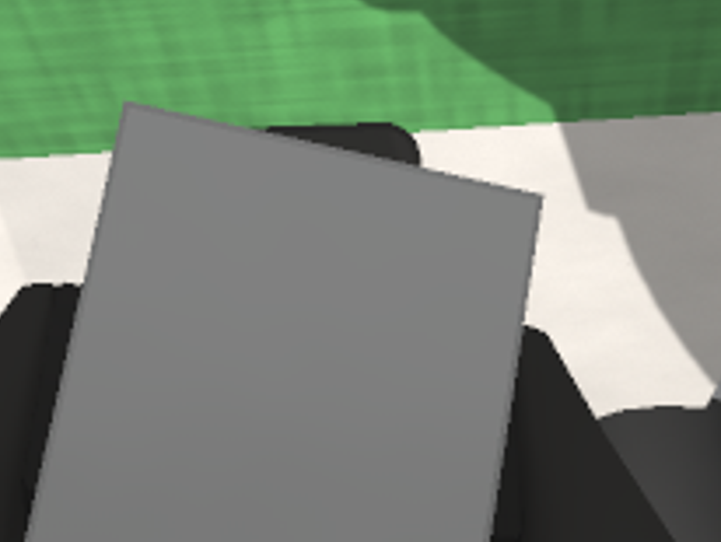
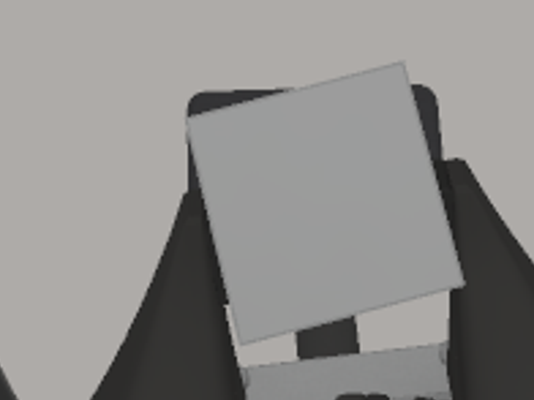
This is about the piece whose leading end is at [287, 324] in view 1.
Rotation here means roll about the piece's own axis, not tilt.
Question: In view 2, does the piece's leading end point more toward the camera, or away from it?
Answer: toward

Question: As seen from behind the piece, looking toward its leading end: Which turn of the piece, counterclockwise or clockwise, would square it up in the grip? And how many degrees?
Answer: counterclockwise, 8 degrees

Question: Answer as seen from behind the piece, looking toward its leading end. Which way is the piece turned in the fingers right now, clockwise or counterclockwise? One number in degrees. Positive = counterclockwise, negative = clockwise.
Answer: -8

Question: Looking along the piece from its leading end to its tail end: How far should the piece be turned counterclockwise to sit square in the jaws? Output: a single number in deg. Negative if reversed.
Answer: -8

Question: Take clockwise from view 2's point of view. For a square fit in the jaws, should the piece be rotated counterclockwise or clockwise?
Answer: clockwise
